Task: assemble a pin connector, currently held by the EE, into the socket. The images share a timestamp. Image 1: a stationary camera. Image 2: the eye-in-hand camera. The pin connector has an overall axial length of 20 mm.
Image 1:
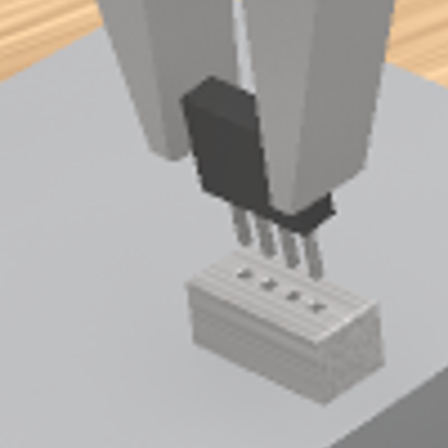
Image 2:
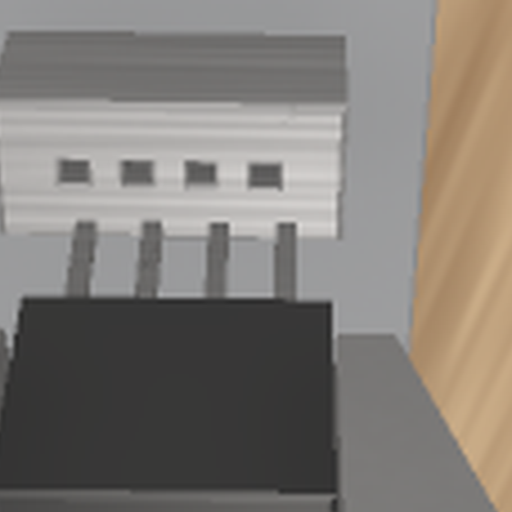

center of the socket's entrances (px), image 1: (281, 289)
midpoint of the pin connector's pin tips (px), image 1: (281, 259)
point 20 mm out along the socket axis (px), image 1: (262, 128)
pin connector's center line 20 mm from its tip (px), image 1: (246, 107)
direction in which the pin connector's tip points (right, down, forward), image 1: [0.07, 0.83, 0.55]
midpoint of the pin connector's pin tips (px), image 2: (185, 228)
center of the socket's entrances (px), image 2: (169, 175)
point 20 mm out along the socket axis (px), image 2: (140, 415)
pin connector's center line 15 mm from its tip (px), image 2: (169, 442)
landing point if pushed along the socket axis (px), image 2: (190, 183)
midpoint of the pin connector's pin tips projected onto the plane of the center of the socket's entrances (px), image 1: (285, 294)
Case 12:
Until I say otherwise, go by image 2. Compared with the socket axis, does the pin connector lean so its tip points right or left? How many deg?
left, 1 degree
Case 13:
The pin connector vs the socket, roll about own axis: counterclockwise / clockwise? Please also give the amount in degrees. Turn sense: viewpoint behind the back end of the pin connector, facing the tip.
0 degrees
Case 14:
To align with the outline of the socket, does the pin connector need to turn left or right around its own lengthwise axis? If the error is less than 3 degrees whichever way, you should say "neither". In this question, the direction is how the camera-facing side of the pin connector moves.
neither
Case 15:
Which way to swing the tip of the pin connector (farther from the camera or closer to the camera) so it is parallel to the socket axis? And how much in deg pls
farther, 6 degrees
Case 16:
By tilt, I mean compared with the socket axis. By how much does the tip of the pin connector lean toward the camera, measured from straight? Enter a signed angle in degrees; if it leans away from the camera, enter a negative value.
6°
